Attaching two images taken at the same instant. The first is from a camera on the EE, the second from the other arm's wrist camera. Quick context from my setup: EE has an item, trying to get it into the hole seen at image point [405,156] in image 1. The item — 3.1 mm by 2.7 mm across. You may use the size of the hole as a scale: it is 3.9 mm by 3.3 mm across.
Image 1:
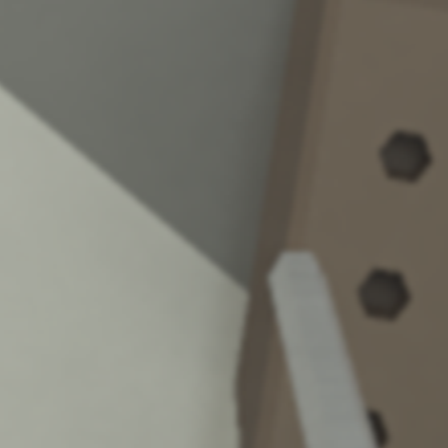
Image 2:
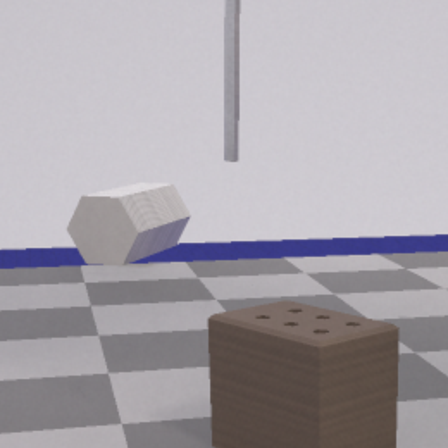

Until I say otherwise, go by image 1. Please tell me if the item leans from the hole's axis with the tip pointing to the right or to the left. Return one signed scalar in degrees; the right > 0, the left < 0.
-1

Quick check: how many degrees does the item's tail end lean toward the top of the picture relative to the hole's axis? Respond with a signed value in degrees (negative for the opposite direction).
-1

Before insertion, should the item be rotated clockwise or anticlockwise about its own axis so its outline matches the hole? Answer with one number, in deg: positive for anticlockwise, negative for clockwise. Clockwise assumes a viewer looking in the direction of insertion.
-9

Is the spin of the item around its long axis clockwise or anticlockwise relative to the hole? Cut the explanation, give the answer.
anticlockwise

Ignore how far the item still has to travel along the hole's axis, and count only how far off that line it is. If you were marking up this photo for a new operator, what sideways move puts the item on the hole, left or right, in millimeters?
Right, 9 mm

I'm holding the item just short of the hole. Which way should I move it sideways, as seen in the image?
Right.
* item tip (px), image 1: (296, 276)
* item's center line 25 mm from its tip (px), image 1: (334, 419)
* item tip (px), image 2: (231, 161)
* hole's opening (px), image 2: (262, 317)
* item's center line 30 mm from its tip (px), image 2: (232, 6)
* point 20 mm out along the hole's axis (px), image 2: (261, 227)
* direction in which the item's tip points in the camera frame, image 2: [-0.04, 0.95, 0.30]
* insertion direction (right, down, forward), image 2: [-0.01, 0.95, 0.31]
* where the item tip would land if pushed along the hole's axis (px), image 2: (235, 324)
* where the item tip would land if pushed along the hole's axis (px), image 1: (273, 150)

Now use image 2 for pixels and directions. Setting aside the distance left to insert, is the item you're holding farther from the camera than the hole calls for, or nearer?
Nearer
